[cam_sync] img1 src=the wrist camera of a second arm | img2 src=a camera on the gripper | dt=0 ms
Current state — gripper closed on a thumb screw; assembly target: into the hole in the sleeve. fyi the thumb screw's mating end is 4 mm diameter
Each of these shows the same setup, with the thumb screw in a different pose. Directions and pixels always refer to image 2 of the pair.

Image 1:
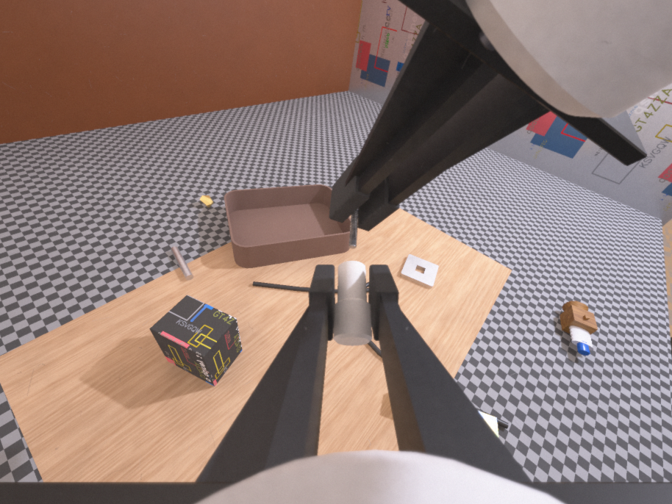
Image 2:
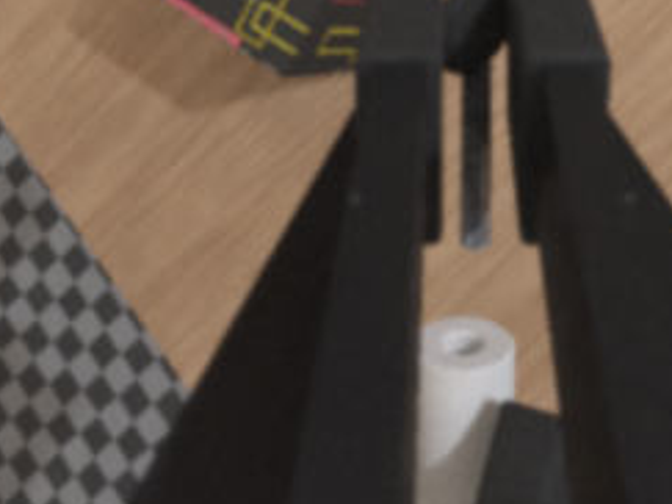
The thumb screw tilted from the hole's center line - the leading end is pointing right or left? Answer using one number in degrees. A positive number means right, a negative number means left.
0
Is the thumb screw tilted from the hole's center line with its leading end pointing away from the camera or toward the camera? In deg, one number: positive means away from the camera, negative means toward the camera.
8
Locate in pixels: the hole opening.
[463, 342]
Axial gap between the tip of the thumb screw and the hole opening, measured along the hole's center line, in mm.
12.6 mm

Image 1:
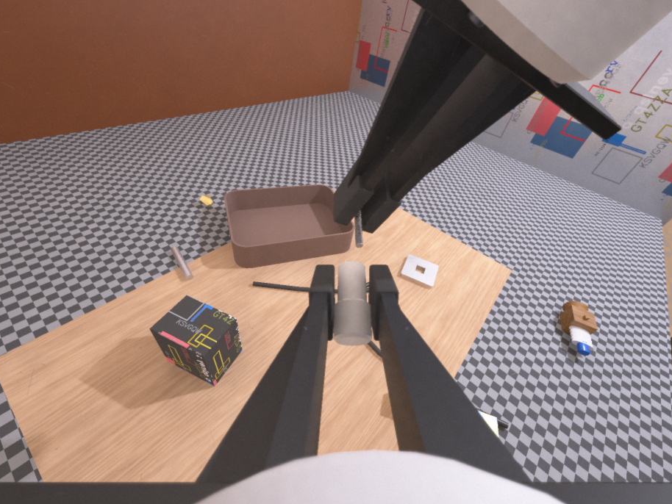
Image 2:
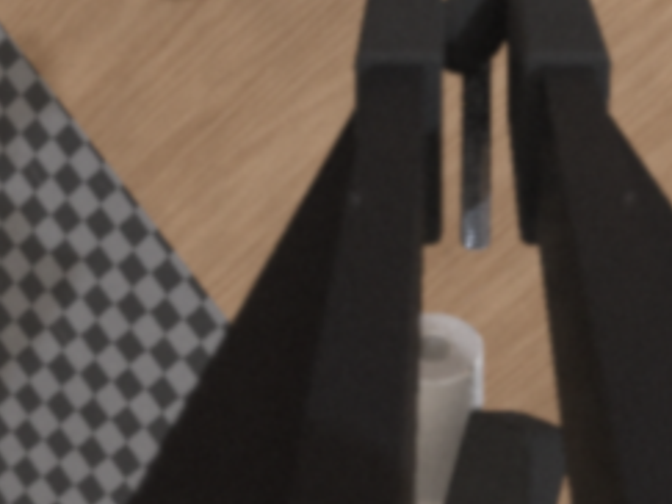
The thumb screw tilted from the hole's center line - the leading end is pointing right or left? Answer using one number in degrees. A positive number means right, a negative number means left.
0
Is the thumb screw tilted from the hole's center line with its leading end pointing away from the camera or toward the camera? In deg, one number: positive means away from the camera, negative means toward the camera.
-1
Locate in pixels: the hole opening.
[432, 345]
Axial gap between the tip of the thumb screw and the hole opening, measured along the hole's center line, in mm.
14.4 mm

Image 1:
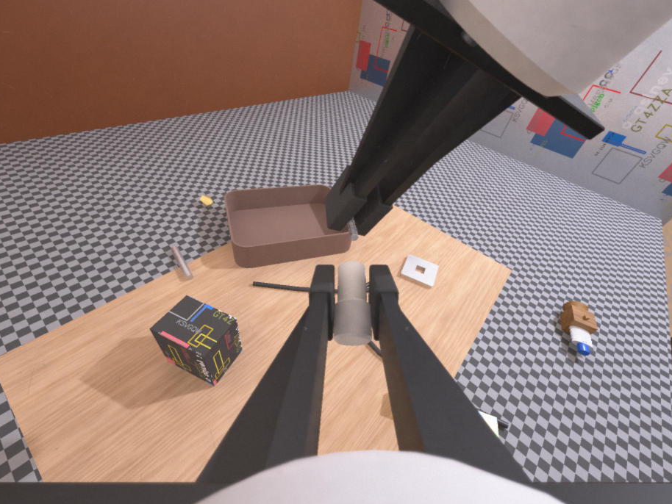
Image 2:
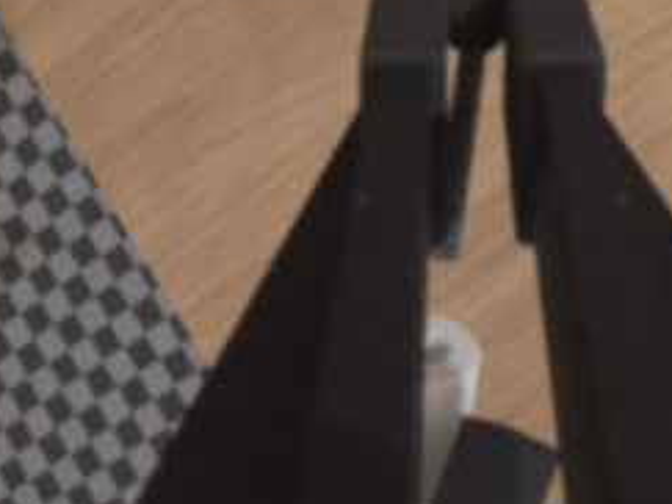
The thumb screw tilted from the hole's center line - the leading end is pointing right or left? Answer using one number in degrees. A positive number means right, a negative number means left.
-1
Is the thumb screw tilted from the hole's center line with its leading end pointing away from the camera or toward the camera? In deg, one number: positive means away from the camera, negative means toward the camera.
-18
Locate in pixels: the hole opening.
[428, 346]
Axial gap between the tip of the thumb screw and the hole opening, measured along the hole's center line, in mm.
14.9 mm

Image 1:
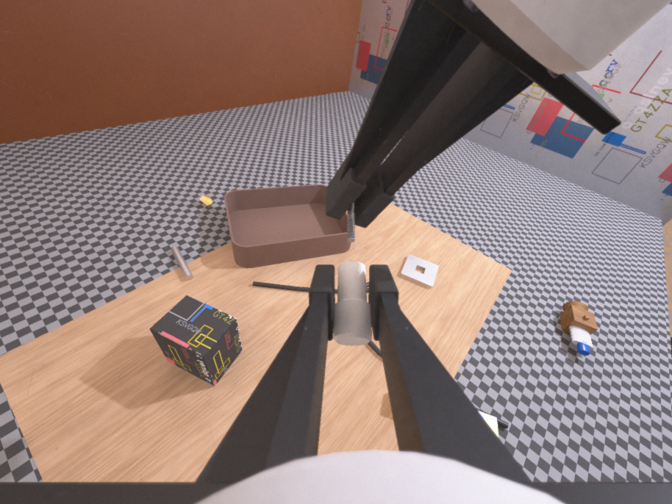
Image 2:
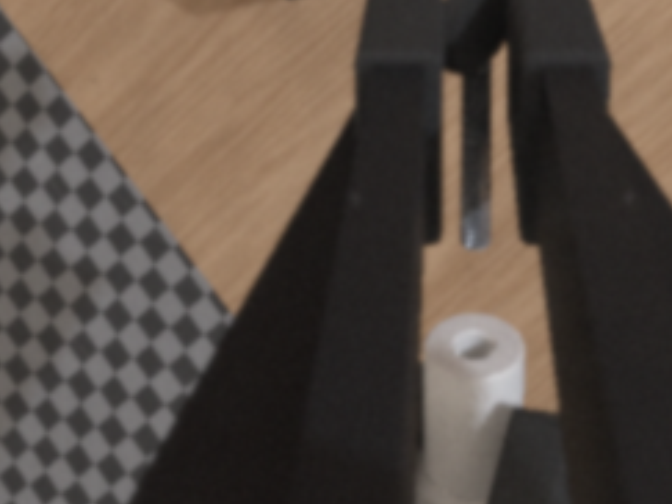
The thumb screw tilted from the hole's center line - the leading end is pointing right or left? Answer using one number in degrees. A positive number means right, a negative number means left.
0
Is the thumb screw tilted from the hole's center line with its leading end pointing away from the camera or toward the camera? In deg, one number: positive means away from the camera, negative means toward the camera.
0
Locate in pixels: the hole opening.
[474, 344]
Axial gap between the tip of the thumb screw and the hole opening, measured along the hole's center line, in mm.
15.2 mm

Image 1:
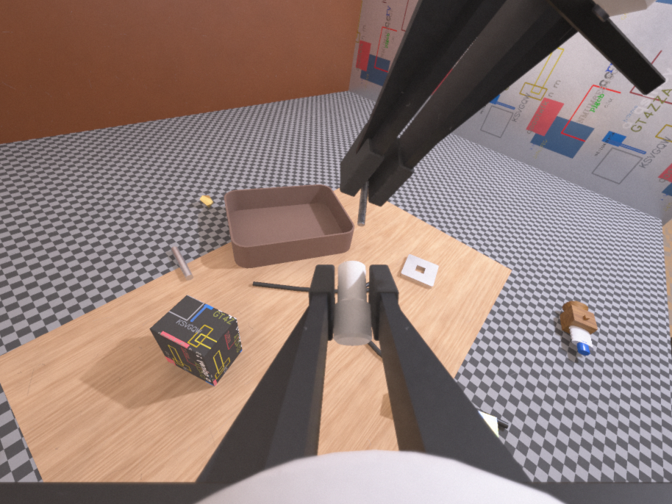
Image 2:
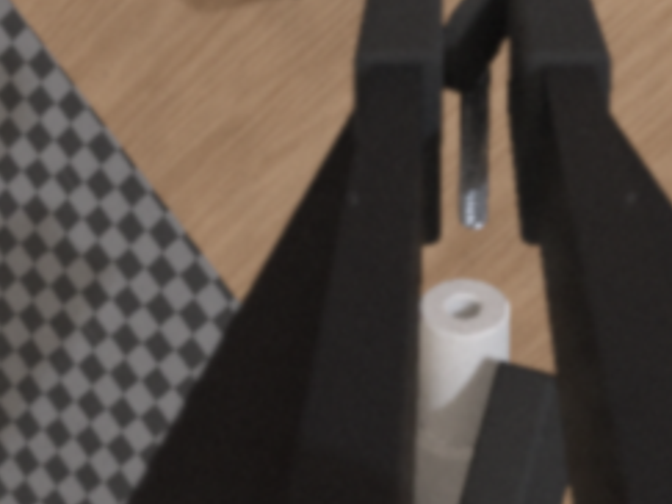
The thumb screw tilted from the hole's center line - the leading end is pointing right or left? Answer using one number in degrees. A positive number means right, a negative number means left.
0
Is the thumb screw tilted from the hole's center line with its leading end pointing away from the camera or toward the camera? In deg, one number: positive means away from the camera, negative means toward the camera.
13
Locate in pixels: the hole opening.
[464, 306]
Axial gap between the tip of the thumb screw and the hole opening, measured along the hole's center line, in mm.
19.7 mm
